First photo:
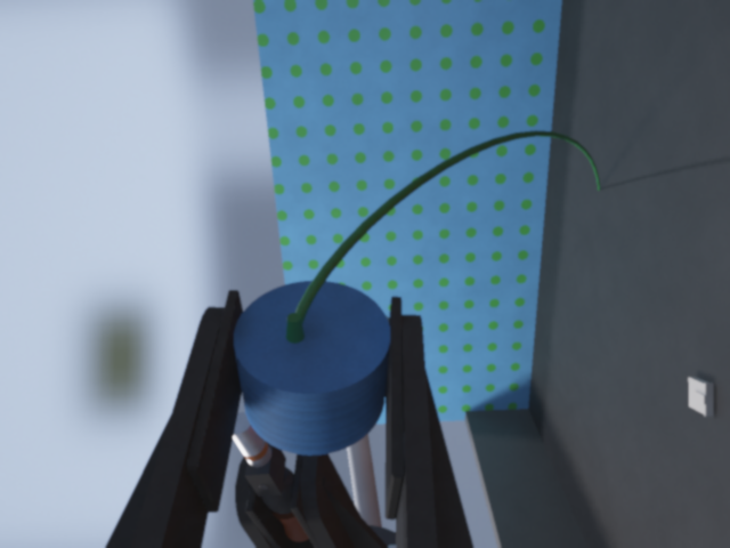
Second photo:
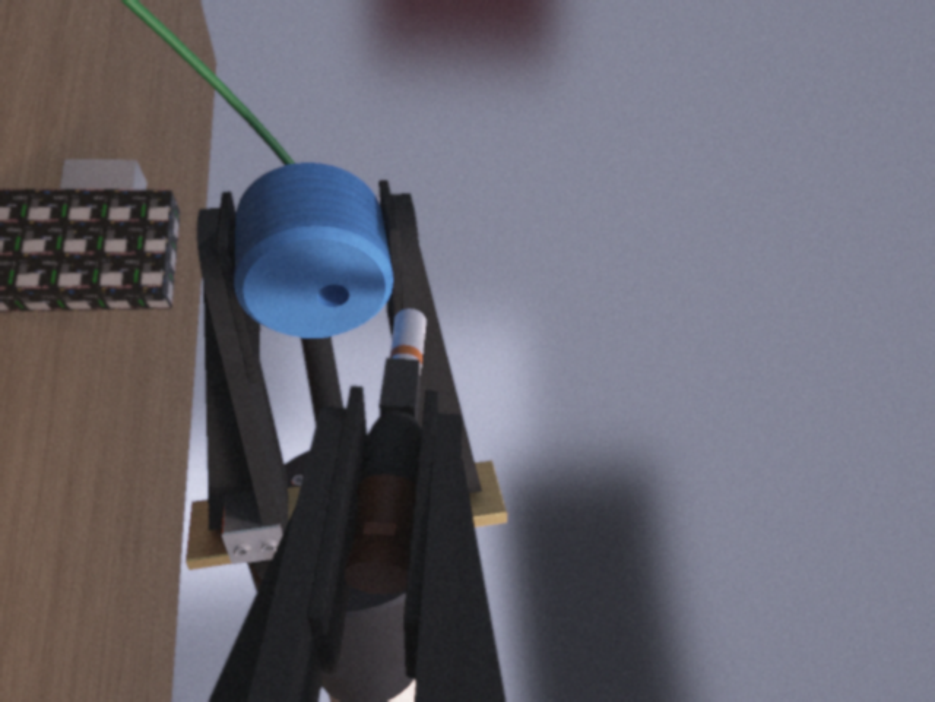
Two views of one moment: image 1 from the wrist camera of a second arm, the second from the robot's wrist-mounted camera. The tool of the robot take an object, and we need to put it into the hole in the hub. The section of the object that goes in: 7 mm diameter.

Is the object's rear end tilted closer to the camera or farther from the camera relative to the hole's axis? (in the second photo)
Closer
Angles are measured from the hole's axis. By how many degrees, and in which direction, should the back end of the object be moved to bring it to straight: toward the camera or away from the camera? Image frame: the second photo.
4°, away from the camera
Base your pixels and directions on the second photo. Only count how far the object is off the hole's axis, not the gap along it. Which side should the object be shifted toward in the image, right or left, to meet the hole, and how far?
Left, 16.5 mm
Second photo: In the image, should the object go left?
Yes
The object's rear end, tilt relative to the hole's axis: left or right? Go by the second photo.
Left
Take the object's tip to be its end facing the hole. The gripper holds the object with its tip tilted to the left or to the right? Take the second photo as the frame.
The tip is tilted to the right.
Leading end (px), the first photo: [239, 423]
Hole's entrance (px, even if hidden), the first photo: [299, 403]
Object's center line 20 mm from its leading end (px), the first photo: [263, 461]
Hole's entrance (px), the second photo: [333, 295]
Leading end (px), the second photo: [410, 319]
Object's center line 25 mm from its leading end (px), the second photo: [399, 406]
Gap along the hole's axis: 0.0100 m
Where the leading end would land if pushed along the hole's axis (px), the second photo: [404, 287]
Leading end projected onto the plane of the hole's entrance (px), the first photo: [235, 399]
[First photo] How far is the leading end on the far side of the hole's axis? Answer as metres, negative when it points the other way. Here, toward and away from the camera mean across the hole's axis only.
0.0045
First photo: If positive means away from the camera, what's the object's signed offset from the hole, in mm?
+4.5 mm
